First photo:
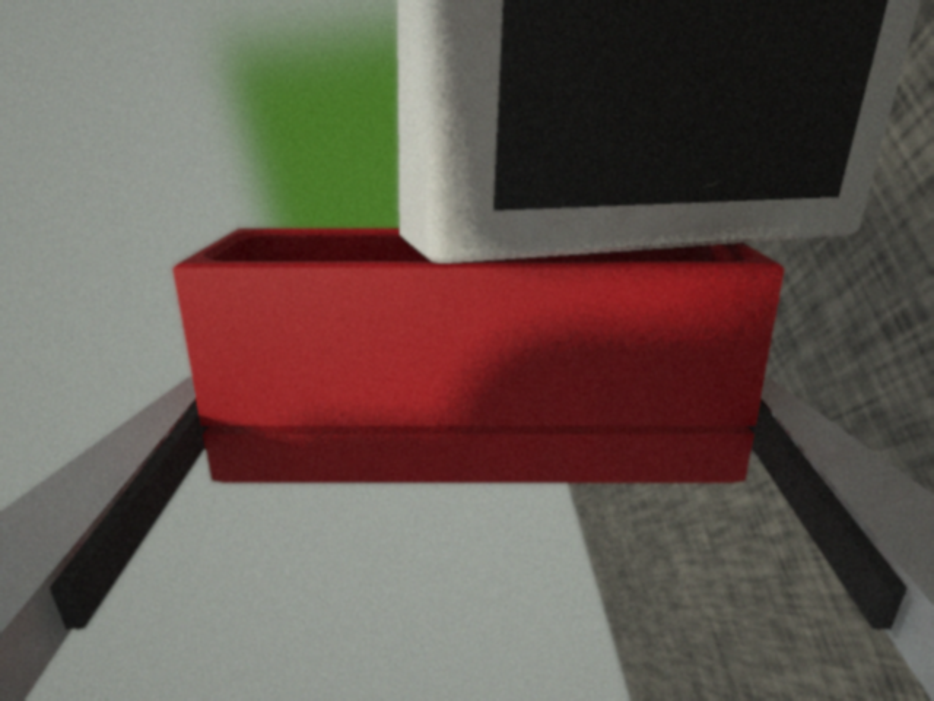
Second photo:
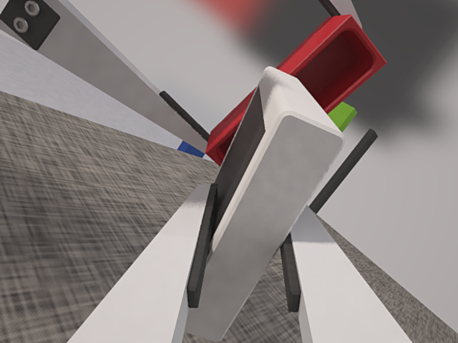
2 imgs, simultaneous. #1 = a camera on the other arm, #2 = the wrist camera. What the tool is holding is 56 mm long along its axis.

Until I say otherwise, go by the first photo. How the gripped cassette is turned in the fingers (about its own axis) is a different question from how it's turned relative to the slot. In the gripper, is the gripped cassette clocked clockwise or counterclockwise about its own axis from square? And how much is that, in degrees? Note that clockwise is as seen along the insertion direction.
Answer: Clockwise, 23 degrees

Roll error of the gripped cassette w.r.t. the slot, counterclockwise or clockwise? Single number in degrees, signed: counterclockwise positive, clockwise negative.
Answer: +22

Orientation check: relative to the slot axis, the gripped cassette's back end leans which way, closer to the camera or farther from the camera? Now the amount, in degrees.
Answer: 0 degrees
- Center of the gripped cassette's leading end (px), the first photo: (645, 235)
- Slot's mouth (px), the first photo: (478, 243)
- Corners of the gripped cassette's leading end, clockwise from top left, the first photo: (402, 237), (787, 217), (856, 234), (434, 263)
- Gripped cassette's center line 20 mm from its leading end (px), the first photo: (671, 53)
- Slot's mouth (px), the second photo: (290, 111)
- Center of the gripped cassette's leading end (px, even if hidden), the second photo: (247, 148)
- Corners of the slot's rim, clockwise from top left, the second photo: (213, 153), (349, 25), (378, 62), (242, 180)
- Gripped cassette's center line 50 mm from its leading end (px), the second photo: (245, 231)
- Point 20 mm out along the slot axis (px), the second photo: (301, 127)
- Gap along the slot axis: 1 mm
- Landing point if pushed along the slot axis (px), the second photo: (247, 147)
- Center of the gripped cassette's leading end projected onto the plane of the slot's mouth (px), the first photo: (644, 245)

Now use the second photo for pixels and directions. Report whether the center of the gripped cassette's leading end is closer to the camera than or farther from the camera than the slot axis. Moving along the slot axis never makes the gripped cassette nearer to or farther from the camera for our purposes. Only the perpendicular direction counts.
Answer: Farther

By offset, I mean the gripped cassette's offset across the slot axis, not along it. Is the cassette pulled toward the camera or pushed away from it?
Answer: pushed

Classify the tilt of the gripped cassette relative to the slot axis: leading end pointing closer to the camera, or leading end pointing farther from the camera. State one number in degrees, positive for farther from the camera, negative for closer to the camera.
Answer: 0

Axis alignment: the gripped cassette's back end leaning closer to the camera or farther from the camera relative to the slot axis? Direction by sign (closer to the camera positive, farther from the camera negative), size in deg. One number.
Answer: 0
